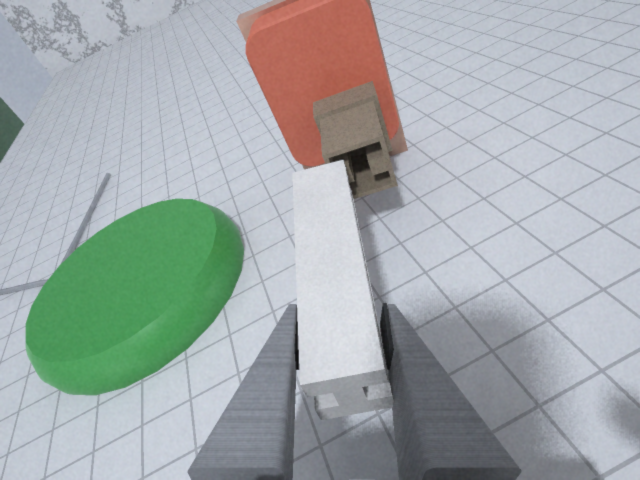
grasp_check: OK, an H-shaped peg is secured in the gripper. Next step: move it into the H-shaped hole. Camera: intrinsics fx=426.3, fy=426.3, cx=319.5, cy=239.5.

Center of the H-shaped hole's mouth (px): (361, 171)
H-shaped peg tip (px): (324, 186)
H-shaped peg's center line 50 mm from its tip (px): (336, 290)
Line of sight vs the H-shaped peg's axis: 36 degrees
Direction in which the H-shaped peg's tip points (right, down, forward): [-0.07, -0.68, 0.73]
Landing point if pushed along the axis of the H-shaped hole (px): (323, 183)
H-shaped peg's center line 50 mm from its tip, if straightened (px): (330, 287)
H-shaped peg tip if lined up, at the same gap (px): (361, 174)

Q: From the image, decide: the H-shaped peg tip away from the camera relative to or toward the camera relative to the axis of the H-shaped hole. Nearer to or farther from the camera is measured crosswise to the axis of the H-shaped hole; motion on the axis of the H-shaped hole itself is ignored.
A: Away

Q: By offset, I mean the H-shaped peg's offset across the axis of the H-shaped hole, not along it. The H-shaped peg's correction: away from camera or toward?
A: Toward the camera.

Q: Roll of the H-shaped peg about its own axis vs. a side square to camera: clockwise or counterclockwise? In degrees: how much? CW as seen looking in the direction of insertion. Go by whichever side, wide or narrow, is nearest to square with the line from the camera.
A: Counterclockwise, 8 degrees

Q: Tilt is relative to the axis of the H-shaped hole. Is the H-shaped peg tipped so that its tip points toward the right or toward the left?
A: Its tip points toward the left.

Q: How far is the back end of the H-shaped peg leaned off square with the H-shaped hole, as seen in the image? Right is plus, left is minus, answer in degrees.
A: 2°

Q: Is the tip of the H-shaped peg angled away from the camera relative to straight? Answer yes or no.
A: no

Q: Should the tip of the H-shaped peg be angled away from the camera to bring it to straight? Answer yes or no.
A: yes

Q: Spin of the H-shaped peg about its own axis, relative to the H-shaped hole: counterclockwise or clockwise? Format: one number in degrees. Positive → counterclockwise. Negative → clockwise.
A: -6

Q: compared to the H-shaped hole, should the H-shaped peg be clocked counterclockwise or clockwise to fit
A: counterclockwise

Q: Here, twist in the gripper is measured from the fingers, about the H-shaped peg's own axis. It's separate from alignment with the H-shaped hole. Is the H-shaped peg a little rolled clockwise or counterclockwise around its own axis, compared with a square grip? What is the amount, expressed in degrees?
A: Counterclockwise, 14 degrees
